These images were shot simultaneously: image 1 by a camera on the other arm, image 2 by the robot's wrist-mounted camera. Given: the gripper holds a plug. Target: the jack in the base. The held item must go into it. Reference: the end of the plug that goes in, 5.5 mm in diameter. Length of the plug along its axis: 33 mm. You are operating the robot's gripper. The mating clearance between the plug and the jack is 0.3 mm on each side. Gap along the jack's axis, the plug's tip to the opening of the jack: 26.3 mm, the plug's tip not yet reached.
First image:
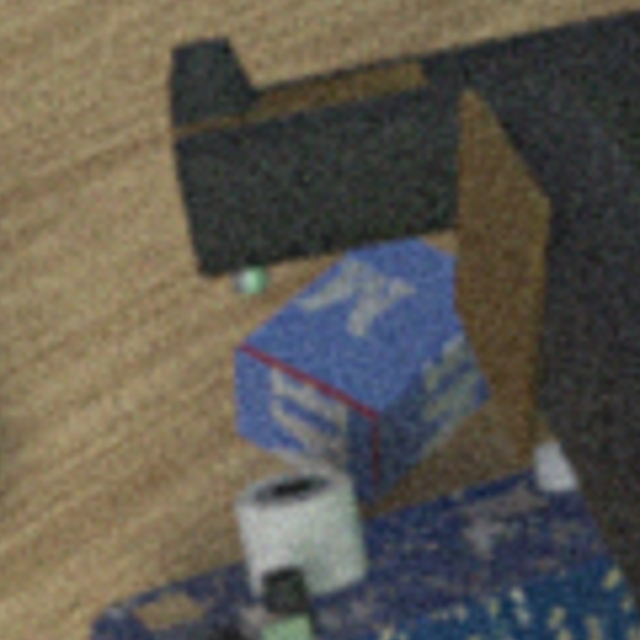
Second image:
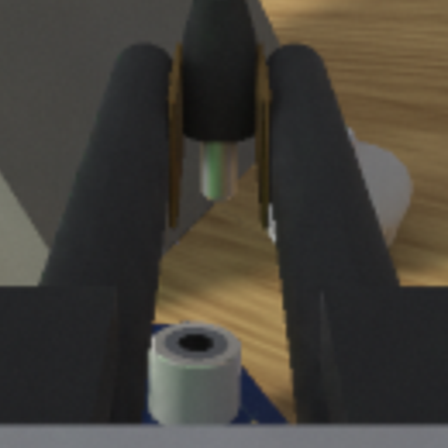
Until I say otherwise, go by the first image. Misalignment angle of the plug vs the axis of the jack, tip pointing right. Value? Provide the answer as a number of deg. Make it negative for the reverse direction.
0
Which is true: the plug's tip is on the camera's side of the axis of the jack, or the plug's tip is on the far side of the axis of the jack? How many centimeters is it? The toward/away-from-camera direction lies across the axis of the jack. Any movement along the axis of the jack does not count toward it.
far side, 0.28 cm
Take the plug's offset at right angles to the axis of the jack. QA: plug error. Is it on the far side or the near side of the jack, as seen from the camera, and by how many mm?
Far side, 2.8 mm
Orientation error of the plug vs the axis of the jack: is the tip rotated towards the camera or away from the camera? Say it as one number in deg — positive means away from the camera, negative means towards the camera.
2
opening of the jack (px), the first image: [292, 488]
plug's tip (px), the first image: [252, 291]
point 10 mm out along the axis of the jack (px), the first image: [276, 416]
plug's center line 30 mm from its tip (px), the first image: [204, 67]
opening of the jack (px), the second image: [196, 343]
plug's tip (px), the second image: [219, 196]
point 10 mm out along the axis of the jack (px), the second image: [198, 288]
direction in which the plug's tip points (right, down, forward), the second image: [0.00, 0.96, 0.29]
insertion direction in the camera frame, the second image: [-0.04, 0.96, 0.29]
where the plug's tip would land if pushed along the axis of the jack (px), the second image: [213, 343]
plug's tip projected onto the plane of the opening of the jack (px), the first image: [293, 481]
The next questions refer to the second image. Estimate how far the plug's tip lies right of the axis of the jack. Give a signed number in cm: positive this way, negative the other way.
0.29
